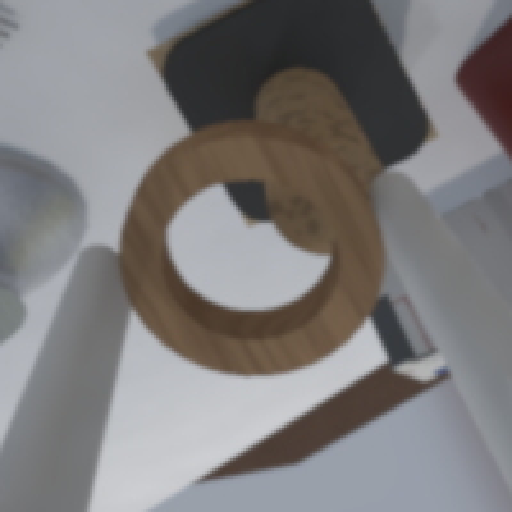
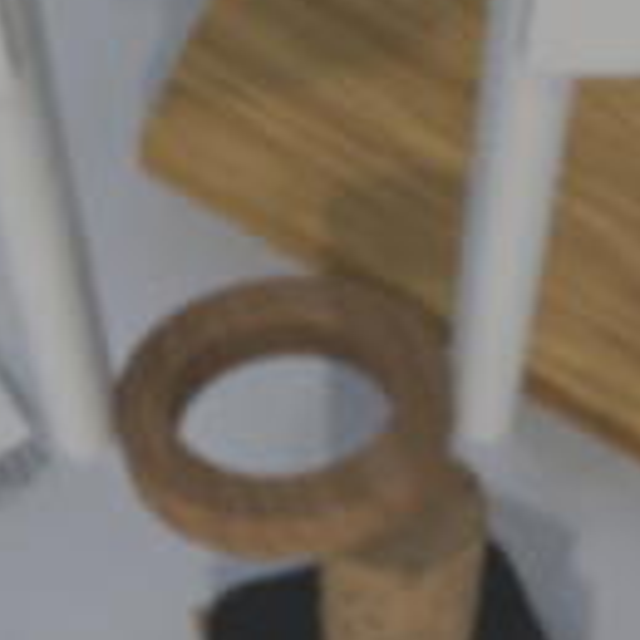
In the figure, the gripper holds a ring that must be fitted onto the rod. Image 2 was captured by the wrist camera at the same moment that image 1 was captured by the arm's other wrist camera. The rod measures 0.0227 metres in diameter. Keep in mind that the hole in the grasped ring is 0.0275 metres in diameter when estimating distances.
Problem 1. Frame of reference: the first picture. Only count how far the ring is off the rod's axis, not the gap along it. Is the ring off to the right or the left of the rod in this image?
The left

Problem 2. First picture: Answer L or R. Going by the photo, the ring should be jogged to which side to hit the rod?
R
